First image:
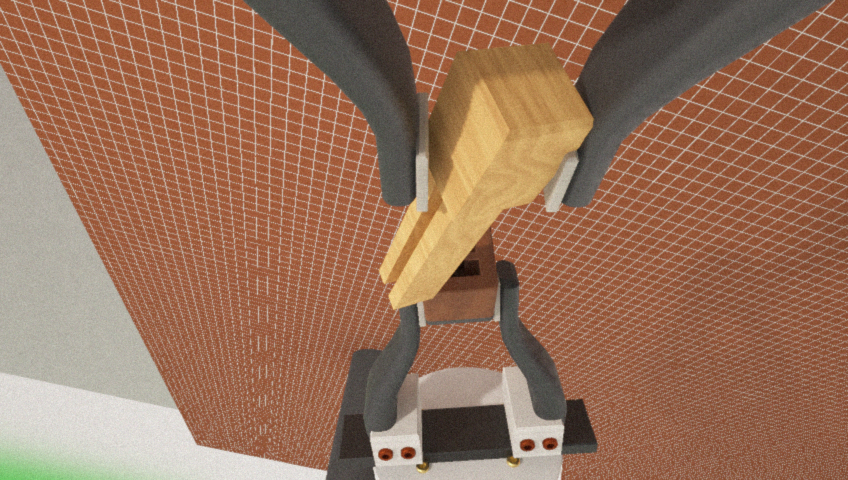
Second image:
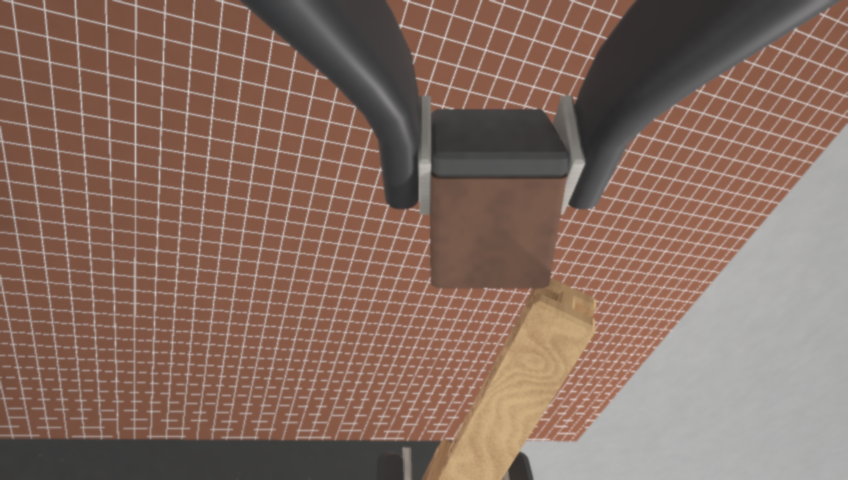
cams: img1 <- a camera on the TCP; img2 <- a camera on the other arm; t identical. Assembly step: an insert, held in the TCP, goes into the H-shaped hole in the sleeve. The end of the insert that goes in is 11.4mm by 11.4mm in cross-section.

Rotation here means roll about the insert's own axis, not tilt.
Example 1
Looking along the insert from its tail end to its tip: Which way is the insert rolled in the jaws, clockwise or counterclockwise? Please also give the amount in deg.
Counterclockwise, 22°
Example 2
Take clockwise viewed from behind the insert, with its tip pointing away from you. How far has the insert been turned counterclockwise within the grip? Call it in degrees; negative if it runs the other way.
22
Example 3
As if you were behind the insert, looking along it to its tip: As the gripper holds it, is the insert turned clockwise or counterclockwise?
Counterclockwise
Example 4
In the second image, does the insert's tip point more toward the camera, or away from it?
Toward
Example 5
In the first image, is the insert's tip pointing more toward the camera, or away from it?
Away
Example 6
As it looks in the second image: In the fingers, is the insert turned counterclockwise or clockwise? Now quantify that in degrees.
Clockwise, 22°
